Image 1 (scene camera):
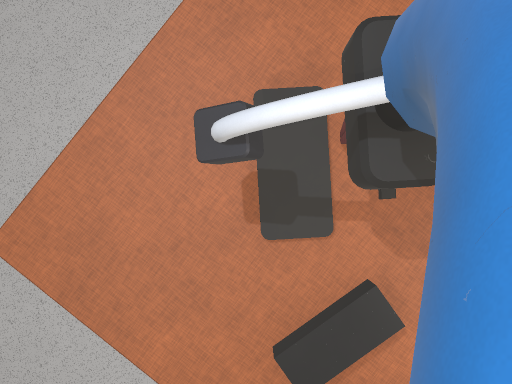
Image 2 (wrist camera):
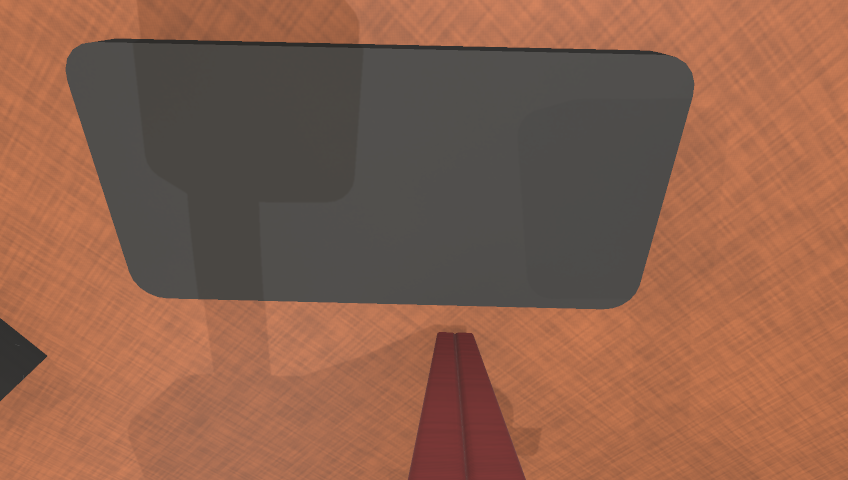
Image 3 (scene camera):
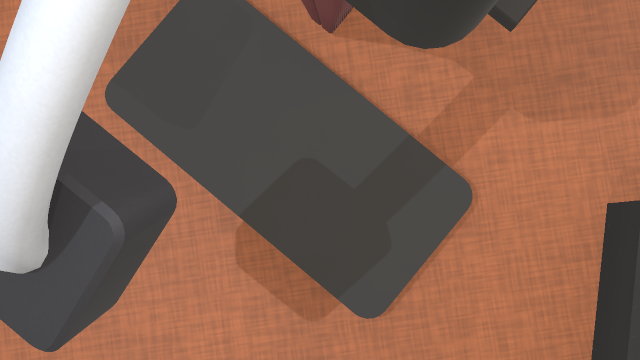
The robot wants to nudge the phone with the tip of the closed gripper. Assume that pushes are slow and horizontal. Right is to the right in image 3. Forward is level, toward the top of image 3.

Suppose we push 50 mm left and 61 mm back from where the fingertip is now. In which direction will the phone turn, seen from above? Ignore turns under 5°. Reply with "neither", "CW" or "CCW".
CCW
